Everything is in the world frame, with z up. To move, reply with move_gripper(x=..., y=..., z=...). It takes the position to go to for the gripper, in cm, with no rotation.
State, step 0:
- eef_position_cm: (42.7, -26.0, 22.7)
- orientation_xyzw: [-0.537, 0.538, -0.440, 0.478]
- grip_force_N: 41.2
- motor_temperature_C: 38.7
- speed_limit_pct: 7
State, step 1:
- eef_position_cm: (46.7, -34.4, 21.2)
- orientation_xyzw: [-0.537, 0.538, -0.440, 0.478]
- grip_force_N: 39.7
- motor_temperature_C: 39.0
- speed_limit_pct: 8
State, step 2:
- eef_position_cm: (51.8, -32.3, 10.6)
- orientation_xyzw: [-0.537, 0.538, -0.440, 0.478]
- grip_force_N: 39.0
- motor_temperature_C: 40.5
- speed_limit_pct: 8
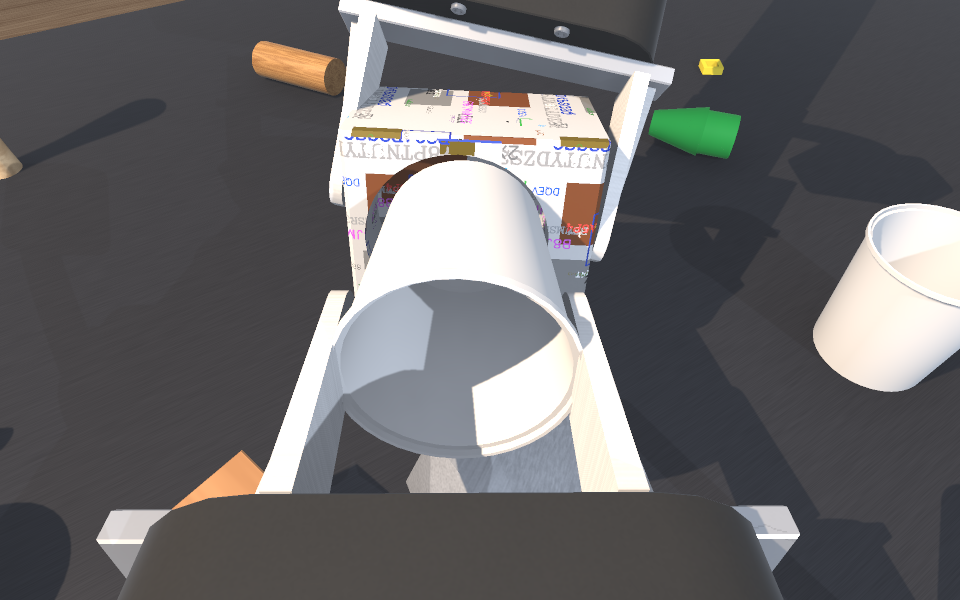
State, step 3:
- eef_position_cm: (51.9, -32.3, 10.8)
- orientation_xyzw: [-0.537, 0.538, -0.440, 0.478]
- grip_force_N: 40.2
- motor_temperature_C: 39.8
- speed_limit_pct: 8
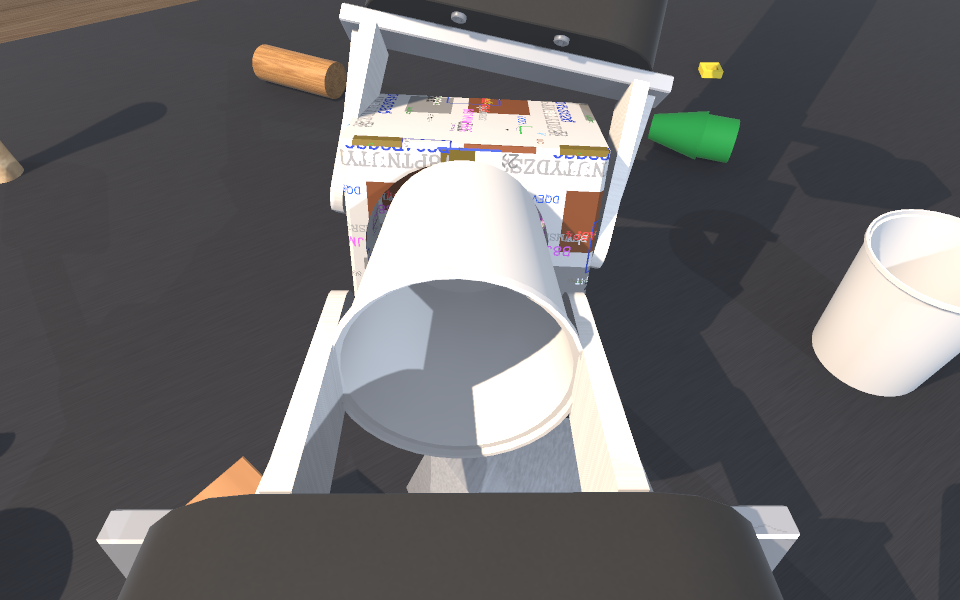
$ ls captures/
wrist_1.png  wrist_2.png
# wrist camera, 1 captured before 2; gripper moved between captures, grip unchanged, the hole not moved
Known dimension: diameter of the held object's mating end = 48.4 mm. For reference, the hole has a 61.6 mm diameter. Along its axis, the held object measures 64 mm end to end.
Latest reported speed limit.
8%
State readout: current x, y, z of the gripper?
(51.9, -32.3, 10.8)
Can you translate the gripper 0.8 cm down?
move_gripper(x=51.9, y=-32.3, z=10.0)
